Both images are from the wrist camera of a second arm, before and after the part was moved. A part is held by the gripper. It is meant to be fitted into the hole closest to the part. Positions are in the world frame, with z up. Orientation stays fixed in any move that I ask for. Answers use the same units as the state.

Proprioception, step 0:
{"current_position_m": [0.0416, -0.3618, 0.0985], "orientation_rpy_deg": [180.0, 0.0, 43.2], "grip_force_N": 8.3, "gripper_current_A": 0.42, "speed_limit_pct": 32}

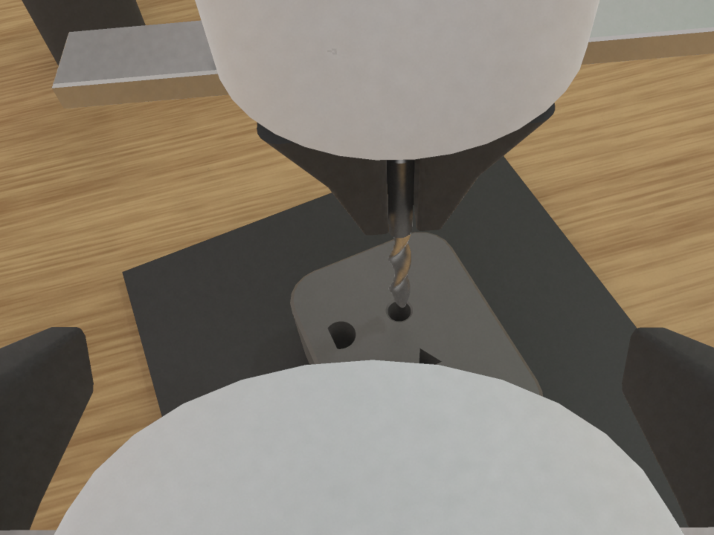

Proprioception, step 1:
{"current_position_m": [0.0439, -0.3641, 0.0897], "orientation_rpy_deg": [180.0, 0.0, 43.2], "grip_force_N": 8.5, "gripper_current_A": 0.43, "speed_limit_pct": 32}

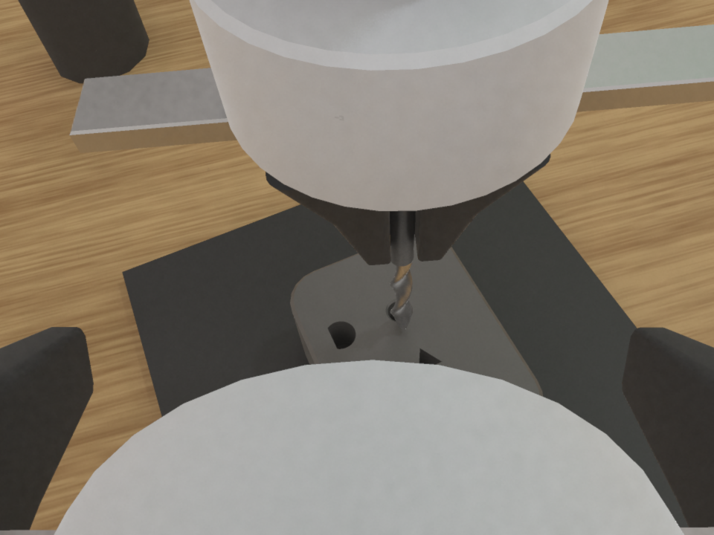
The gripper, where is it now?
[0.0439, -0.3641, 0.0897]

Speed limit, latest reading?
32%

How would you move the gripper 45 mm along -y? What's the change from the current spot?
[0.0000, -0.0450, 0.0000]
